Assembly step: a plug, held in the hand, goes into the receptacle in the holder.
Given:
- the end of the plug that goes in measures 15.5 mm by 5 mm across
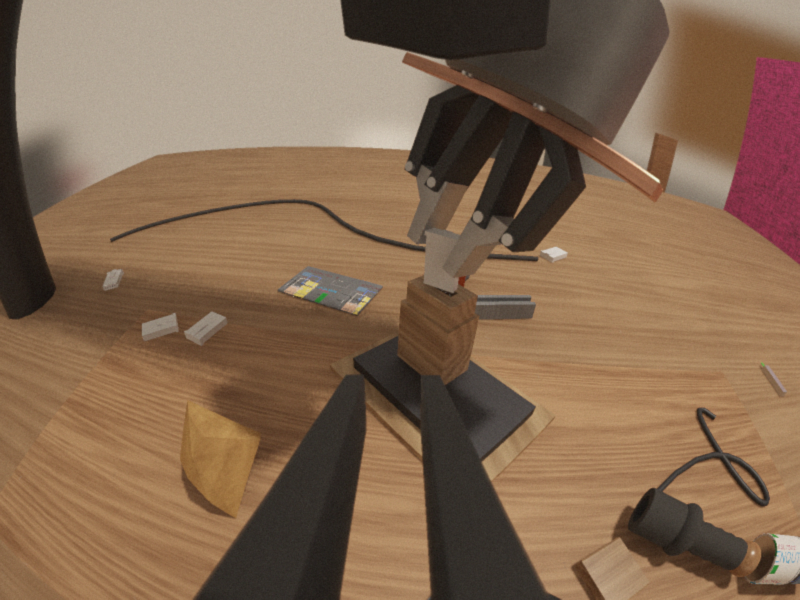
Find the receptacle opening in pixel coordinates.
[442, 287]
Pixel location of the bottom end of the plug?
[440, 286]
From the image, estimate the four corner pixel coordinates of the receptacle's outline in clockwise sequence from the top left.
[426, 282], [434, 279], [458, 293], [450, 297]
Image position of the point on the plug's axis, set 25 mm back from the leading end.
[444, 238]
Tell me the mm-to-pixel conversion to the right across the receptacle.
2.1
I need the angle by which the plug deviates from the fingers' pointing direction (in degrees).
22.1°
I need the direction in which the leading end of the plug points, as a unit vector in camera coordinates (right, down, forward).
[-0.02, 0.81, 0.59]
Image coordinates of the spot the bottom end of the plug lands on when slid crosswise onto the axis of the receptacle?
[442, 284]
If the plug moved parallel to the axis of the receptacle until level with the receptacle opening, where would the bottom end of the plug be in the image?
[440, 288]
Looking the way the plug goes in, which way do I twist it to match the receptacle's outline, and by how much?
Clockwise, 18.3°
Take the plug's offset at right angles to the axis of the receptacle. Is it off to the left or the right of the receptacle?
left
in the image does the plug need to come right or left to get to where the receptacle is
right
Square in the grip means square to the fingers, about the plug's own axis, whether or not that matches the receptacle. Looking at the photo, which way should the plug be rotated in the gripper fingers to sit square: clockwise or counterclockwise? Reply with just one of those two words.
clockwise
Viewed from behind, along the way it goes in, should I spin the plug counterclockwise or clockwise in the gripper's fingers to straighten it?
clockwise
